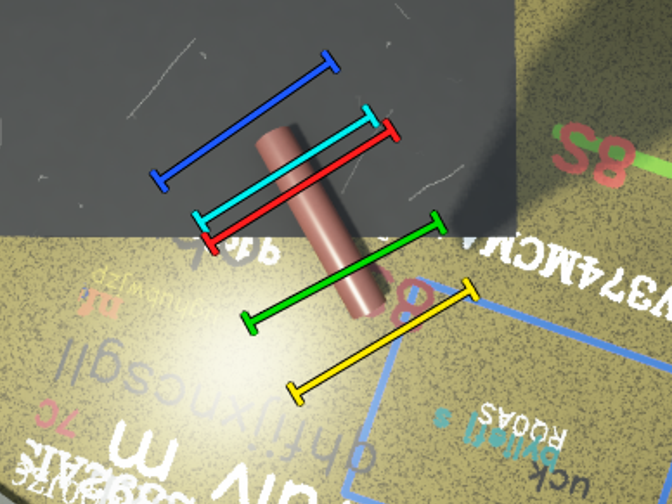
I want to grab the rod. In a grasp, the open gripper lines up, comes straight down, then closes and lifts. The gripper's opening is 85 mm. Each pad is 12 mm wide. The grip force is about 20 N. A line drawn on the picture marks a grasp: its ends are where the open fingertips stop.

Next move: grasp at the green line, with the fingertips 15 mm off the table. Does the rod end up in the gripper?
No.
